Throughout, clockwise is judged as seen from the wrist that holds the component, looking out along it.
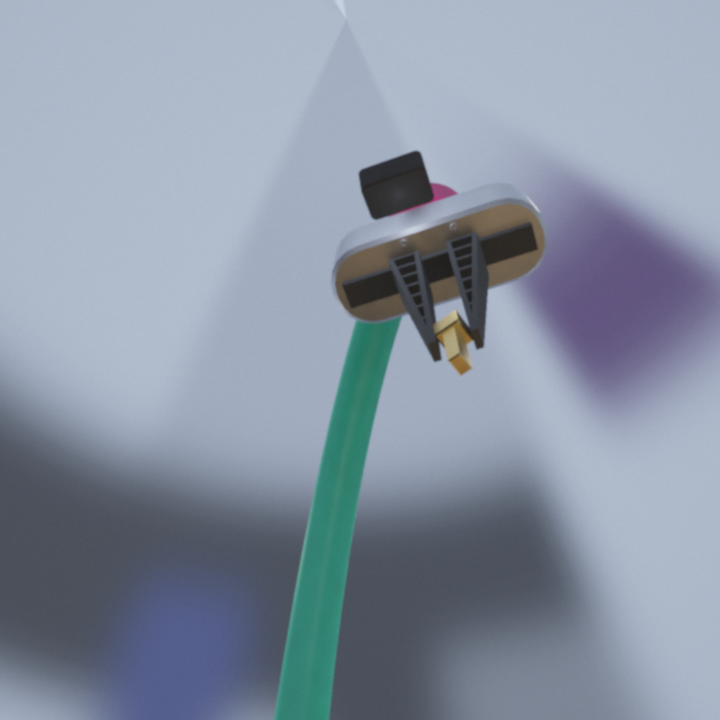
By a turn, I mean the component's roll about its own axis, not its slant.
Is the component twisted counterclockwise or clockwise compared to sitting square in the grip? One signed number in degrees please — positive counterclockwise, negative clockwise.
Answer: -19
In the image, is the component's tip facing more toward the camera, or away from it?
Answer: Toward
